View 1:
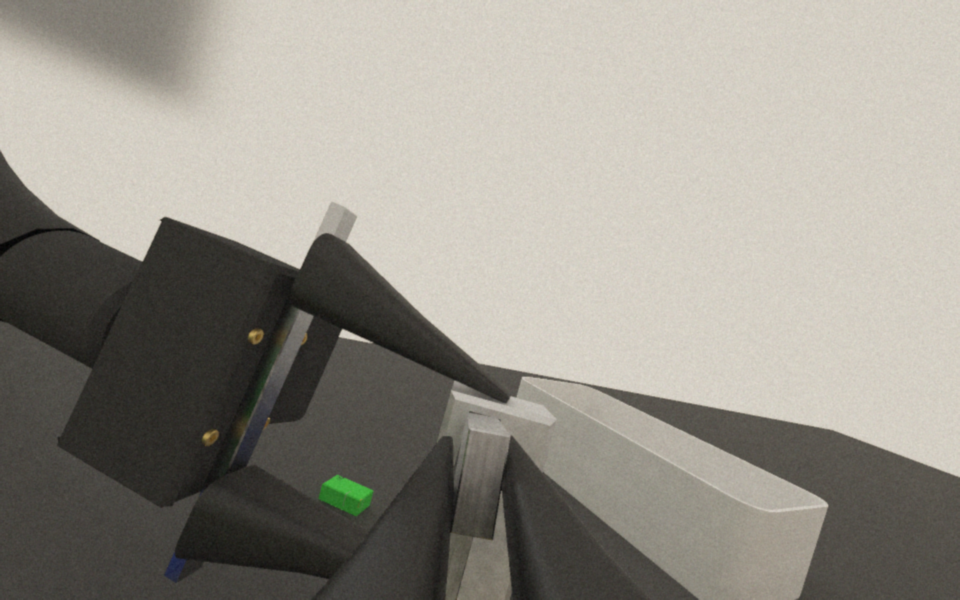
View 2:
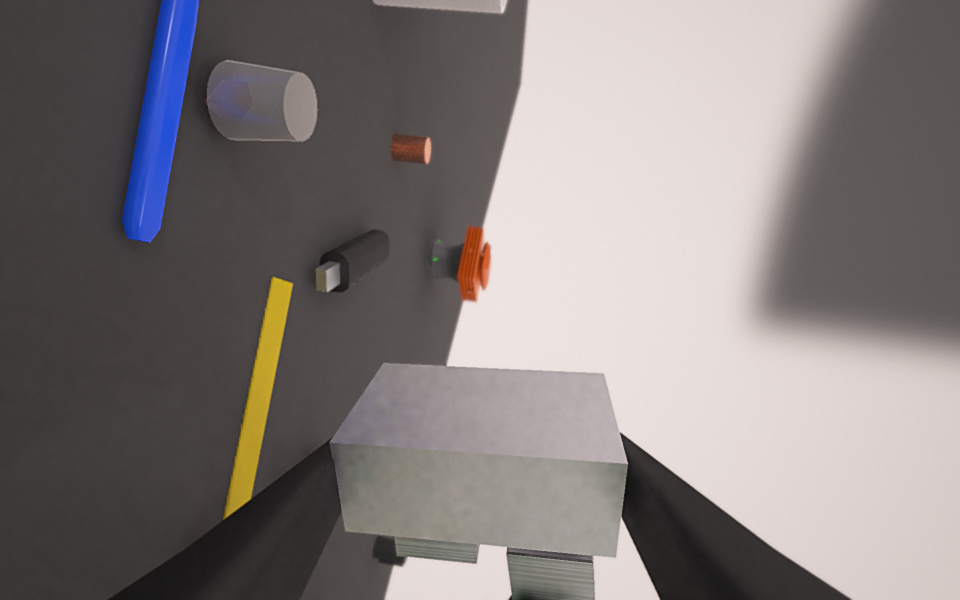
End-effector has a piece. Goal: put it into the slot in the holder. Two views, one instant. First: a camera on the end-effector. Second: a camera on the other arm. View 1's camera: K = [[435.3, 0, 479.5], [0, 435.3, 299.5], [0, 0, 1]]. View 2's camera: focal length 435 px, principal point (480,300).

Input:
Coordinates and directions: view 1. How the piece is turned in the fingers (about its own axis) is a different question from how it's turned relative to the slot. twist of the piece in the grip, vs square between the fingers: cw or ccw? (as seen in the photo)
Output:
cw
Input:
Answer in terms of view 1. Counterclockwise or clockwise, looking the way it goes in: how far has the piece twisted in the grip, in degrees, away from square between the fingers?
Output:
clockwise, 11 degrees
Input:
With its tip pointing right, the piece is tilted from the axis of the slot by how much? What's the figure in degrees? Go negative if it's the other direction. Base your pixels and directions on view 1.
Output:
-1
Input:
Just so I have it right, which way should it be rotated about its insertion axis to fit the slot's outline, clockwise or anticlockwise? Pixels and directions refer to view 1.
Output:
Clockwise
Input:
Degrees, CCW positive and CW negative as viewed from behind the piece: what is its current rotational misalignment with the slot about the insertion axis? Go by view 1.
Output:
5°
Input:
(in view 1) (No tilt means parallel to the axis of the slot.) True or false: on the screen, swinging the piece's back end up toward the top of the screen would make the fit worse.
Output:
True
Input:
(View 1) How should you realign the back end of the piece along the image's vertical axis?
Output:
Tilt it down
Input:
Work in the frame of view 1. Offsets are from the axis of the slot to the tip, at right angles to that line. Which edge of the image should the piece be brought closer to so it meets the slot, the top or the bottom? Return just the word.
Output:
bottom
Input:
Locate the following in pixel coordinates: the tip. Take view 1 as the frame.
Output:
(475,452)
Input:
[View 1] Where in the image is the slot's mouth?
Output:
(475,450)
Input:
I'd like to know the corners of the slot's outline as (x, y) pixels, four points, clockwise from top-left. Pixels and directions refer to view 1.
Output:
(469,410), (501,419), (481,490), (449,481)
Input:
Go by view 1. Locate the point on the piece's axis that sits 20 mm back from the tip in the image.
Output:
(478,468)
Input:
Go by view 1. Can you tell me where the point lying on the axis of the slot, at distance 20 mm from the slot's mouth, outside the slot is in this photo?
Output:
(476,473)
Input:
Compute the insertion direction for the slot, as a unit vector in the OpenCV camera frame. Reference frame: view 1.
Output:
[-0.02, 0.07, 1.00]
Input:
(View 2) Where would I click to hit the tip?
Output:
(549,541)
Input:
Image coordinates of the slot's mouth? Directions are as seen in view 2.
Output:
(543,513)
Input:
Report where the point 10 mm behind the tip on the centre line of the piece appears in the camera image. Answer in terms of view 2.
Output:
(552,572)
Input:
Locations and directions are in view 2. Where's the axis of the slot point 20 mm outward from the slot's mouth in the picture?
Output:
(541,574)
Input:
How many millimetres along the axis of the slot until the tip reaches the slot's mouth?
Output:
8 mm
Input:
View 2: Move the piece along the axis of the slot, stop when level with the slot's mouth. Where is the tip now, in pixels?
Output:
(551,515)
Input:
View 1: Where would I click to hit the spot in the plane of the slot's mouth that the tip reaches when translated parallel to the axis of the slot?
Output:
(475,444)
